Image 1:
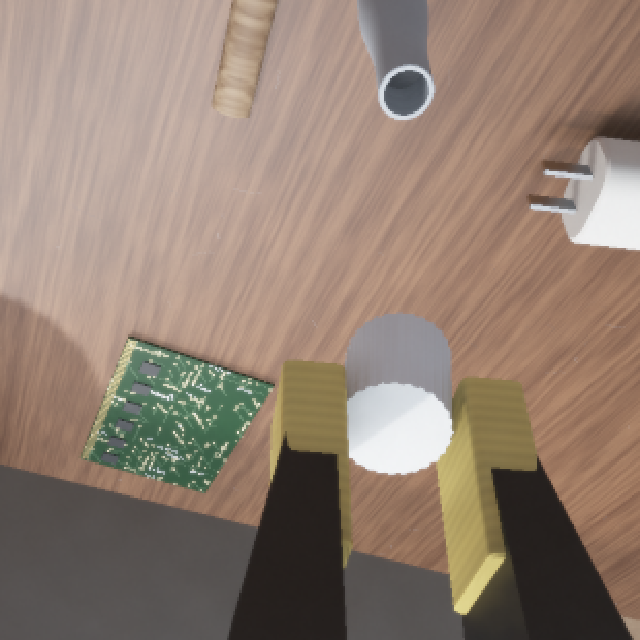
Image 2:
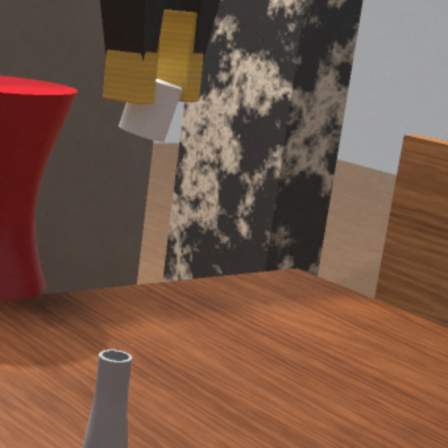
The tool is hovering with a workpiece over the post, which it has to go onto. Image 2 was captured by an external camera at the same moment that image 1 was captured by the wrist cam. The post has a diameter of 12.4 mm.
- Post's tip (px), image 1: [406, 93]
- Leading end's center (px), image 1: [397, 358]
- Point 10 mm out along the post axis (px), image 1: [410, 116]
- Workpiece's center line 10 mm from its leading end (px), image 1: [395, 393]
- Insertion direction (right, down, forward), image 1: [0.03, -0.80, 0.61]
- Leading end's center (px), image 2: [141, 133]
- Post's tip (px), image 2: [115, 355]
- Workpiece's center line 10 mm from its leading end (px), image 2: [150, 106]
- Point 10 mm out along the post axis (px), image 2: [118, 330]
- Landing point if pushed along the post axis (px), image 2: [117, 347]
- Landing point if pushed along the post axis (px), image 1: [371, 111]
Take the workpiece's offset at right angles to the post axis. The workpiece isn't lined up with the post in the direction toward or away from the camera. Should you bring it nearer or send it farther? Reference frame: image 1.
Nearer
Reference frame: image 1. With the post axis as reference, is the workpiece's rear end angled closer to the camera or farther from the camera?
Closer
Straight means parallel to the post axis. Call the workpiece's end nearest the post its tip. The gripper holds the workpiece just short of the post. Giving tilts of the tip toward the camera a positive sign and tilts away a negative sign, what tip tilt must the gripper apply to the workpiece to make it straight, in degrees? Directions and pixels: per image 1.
+12°
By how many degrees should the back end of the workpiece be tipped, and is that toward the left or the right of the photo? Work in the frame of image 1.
5°, toward the right.
